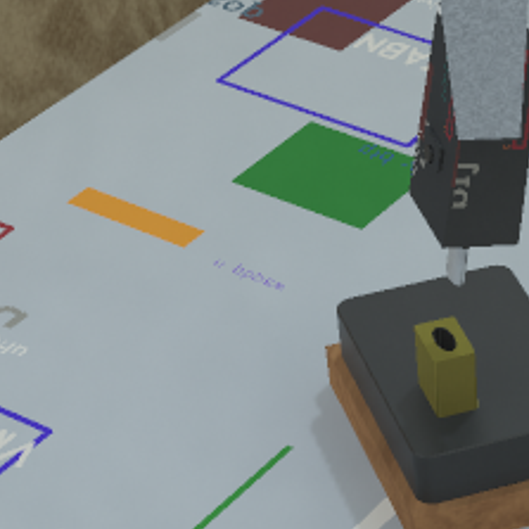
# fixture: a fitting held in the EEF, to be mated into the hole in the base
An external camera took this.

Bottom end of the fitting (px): [454, 277]
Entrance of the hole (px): [444, 338]
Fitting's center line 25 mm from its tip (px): [472, 154]
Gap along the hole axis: 13.1 mm
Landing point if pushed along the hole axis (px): [458, 335]
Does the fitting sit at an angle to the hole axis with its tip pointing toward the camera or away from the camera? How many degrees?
Toward, 2.8°
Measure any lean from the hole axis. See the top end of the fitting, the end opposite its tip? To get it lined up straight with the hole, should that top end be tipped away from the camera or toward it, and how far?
Toward the camera, 2.8 degrees.
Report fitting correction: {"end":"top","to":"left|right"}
{"end":"top","to":"left"}
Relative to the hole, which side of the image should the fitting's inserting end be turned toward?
Right
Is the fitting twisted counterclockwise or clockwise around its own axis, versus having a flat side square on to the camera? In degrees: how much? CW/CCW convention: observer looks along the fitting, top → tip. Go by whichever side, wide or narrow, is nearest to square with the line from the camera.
Counterclockwise, 23.5°
